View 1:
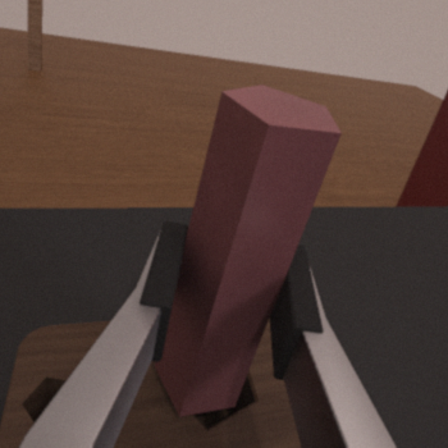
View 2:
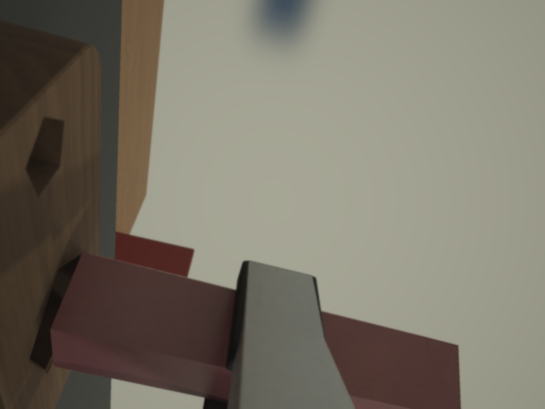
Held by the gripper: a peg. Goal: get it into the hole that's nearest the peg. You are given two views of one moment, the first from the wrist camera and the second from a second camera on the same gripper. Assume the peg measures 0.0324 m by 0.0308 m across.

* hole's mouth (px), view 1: (213, 377)
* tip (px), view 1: (199, 373)
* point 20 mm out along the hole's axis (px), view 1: (223, 342)
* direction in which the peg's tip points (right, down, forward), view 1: [-0.25, 0.88, 0.40]
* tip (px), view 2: (74, 302)
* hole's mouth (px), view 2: (61, 311)
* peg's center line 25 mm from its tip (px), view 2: (164, 323)
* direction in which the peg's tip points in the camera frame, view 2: [-0.95, -0.27, -0.14]
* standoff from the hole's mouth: 3.9 mm
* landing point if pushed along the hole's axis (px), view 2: (60, 299)
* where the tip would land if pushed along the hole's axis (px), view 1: (197, 380)
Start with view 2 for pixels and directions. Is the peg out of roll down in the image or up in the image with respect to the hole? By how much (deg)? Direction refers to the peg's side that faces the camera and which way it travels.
16 deg up
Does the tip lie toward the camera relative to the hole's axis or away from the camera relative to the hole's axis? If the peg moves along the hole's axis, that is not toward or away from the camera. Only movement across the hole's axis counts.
toward
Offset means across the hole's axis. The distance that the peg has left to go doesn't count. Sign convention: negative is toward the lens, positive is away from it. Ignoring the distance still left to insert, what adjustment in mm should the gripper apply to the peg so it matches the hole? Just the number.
5.2
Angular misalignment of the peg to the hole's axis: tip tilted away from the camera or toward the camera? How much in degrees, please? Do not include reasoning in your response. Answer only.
2 deg toward
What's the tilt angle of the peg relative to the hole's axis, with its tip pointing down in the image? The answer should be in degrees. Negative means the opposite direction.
-2
